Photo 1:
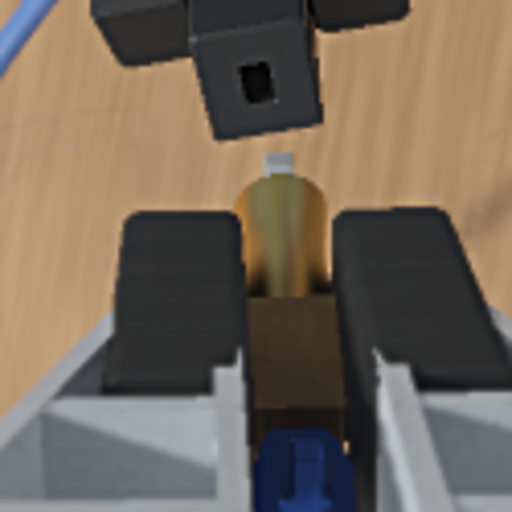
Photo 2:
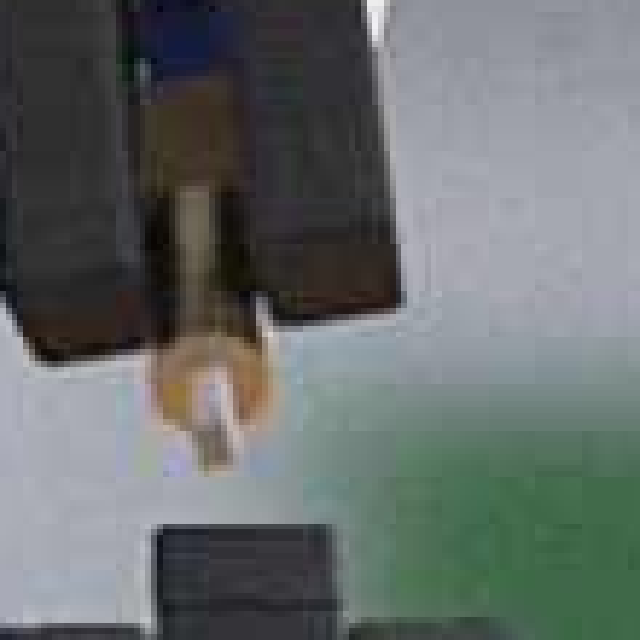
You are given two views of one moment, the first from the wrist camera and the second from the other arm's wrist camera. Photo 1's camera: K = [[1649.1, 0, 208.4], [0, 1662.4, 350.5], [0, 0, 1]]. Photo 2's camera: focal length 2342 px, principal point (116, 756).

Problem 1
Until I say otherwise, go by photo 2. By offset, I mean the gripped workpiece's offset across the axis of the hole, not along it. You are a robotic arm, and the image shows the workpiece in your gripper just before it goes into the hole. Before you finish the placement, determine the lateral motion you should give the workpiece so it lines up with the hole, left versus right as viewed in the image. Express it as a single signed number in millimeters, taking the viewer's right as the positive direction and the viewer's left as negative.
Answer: +1.4 mm
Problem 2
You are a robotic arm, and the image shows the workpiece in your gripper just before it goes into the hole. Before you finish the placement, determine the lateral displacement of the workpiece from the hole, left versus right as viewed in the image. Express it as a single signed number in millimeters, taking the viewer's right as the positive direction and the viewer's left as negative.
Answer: -1.4 mm
